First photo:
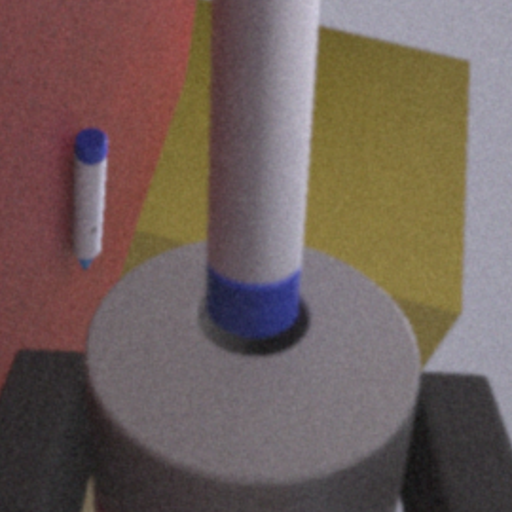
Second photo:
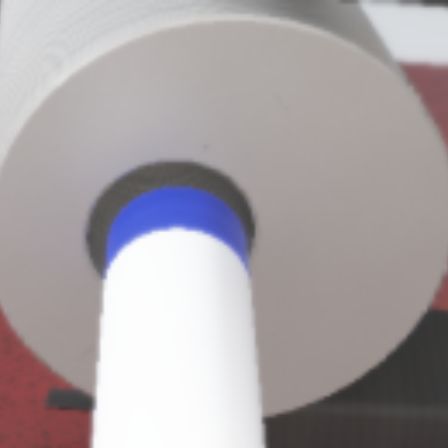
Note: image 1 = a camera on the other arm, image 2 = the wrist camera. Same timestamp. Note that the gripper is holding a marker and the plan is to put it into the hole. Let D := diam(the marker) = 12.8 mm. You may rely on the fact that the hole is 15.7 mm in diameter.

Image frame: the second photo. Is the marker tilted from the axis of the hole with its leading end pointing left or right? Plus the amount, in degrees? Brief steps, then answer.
Leading end at (177, 242)
30 mm back along its center line: (178, 429)
If it were straight, that would be at (210, 427)
The difference has a component of 32.1 px left
At about 13.2 px/mm, that's 32.1 / 13.2 = 2.4 mm
Its rear end leans asin(2.4 / 30) = 5° that way, so its leading end points right
Answer: right, 5°
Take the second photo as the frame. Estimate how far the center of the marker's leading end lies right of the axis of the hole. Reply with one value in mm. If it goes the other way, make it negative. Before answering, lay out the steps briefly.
Leading end at (177, 242), hole at (171, 238)
Gap along the axis ≈ 0.5 mm
Pushed straight in, it lands at (176, 239)
Its miss has a component of 4.8 px right
Scale that way ≈ 10.77 px/mm
Offset = 4.8 / 10.77 = 0.4 mm
Answer: 0.4
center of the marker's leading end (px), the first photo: (251, 312)
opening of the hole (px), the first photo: (252, 313)
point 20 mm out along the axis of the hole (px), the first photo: (259, 194)
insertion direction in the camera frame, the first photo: [-0.02, 0.89, 0.46]
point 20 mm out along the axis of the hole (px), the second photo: (191, 351)
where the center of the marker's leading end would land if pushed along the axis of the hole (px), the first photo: (251, 315)
